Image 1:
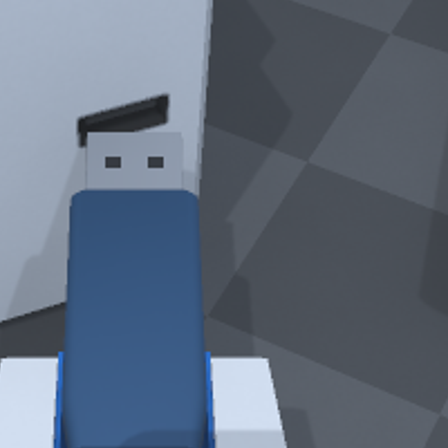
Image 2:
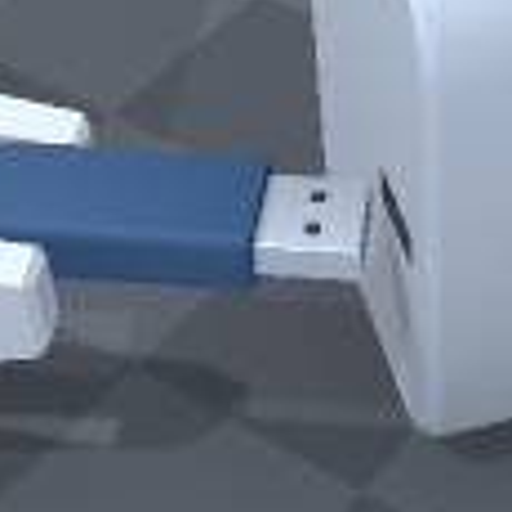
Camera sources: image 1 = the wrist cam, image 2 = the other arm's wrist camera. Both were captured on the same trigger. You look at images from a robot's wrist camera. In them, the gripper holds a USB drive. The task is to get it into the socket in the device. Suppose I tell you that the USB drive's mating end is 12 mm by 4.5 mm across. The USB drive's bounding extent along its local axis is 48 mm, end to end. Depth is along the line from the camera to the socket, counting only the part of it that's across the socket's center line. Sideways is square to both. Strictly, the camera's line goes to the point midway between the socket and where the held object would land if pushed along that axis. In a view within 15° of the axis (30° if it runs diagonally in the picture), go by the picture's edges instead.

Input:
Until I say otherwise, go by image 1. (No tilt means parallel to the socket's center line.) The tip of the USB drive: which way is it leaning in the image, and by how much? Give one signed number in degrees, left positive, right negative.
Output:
-20°

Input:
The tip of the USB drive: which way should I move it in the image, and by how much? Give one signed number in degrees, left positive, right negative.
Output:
20°

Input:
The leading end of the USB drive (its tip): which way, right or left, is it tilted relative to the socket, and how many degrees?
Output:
Right, 20°

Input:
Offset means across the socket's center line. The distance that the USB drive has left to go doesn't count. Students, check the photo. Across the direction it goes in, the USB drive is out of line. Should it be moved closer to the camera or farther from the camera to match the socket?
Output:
Closer

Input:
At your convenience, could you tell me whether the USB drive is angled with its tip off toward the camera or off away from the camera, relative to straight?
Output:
Away

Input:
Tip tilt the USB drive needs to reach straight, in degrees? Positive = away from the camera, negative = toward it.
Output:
-9°

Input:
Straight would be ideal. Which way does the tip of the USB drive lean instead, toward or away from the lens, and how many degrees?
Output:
Away from the lens, 9°
